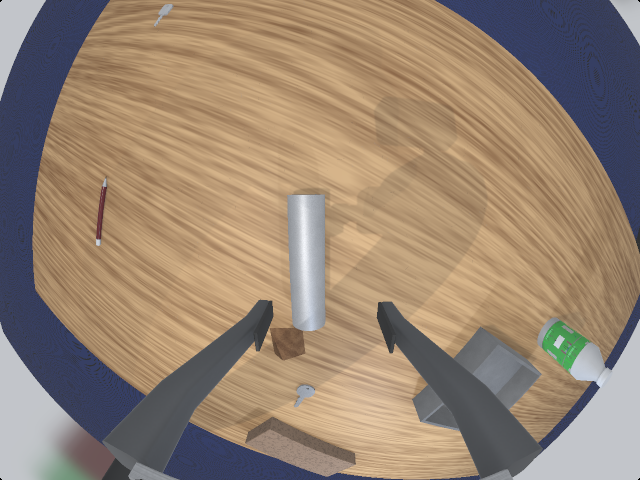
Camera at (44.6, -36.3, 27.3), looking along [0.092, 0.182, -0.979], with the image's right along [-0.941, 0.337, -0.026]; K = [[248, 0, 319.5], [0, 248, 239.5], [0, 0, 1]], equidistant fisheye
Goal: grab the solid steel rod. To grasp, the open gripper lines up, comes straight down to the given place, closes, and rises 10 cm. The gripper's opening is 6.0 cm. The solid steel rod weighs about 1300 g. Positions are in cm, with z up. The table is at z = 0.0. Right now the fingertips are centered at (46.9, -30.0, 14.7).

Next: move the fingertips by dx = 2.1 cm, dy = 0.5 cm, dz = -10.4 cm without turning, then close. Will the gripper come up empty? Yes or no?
Yes
